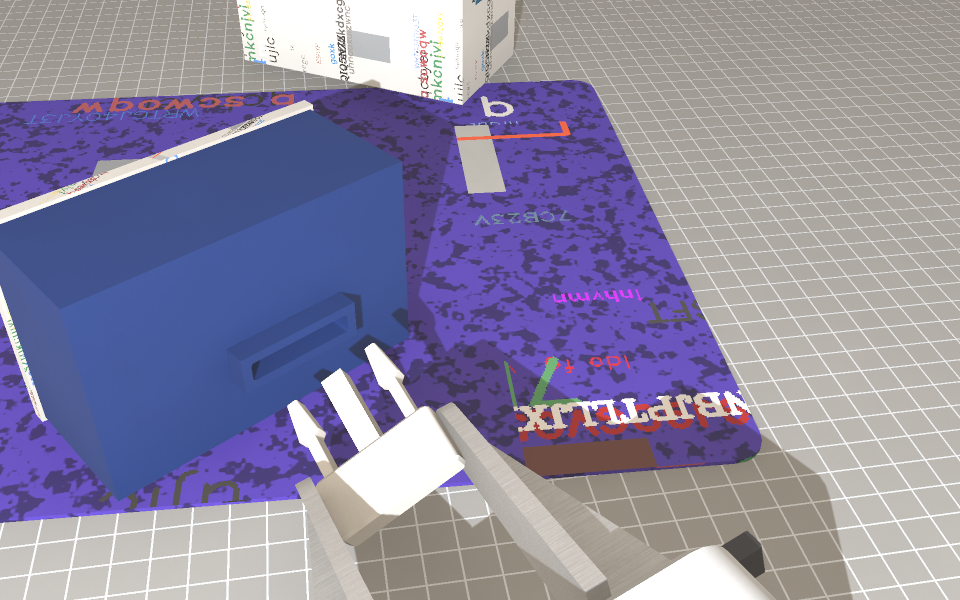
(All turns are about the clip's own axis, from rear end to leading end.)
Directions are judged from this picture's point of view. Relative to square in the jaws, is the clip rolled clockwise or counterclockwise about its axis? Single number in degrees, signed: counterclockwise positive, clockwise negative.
17
